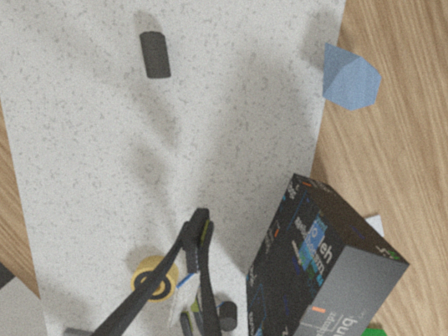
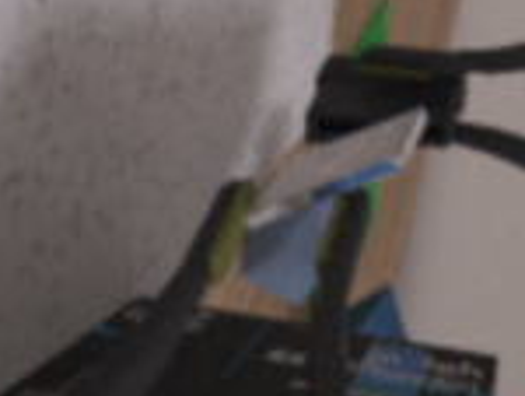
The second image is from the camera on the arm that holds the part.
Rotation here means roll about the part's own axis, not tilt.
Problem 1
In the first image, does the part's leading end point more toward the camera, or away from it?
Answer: toward

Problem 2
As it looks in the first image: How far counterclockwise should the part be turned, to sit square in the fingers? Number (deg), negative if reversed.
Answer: +23

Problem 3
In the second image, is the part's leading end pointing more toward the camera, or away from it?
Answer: away

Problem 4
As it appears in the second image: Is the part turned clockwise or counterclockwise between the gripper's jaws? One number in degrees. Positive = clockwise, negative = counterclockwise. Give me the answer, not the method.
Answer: -23
